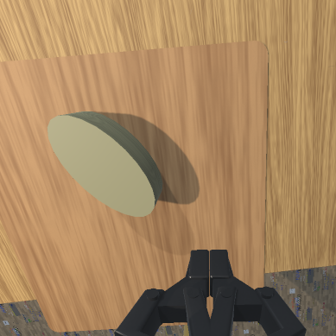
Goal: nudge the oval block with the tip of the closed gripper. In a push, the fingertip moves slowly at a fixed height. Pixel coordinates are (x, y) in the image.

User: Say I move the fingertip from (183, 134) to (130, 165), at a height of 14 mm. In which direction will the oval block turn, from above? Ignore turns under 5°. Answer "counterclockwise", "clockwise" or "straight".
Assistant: clockwise
